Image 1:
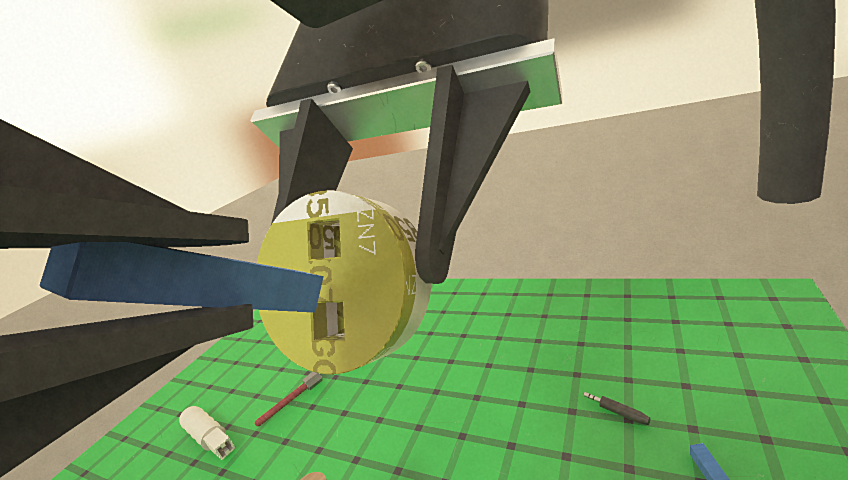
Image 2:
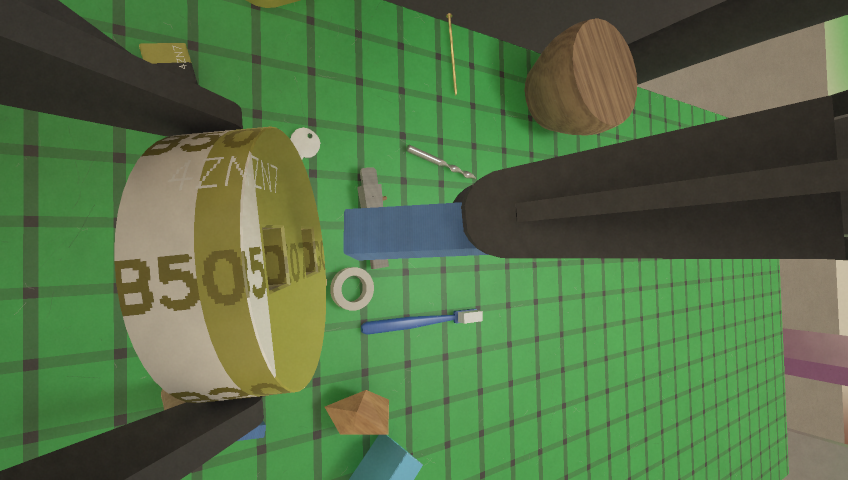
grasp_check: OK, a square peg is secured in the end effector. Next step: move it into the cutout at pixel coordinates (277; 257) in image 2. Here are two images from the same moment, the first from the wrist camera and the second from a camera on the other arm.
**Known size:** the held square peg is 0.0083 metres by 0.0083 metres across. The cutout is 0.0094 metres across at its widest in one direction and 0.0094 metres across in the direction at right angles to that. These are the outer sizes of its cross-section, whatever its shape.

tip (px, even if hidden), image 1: (307, 291)
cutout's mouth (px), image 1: (323, 239)
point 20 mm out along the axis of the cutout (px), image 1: (264, 235)
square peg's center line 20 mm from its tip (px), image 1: (232, 282)
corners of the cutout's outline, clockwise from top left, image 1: (308, 223), (338, 219), (339, 256), (309, 259)
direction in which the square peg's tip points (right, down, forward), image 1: [0.45, 0.19, 0.87]
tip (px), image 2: (350, 236)
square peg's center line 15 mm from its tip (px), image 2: (428, 232)
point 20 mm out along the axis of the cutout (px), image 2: (402, 244)
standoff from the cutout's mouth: 9.9 mm
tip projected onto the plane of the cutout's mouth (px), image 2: (298, 241)
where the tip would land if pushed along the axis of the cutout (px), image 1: (333, 288)

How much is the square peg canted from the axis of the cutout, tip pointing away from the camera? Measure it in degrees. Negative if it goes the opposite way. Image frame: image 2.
+9

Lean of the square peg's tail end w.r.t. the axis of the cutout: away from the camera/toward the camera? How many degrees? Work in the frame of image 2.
9° toward

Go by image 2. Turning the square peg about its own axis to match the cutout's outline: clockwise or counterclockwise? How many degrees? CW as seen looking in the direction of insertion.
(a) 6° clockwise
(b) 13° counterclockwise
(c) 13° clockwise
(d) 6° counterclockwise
b

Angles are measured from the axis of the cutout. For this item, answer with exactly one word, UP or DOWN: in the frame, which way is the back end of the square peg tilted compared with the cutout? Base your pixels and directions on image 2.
DOWN

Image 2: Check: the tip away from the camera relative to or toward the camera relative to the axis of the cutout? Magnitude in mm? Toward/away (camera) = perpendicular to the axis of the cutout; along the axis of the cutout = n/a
12.6 mm away

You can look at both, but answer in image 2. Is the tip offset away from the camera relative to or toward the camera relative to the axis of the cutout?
away

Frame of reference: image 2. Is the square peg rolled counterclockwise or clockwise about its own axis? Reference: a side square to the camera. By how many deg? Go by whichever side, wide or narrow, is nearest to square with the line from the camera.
12° clockwise

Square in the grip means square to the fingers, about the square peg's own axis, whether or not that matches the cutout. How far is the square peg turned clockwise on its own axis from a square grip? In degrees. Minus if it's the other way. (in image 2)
+12

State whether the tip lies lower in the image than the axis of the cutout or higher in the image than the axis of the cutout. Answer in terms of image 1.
lower

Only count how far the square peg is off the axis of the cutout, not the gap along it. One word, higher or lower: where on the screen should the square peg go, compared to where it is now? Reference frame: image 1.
higher
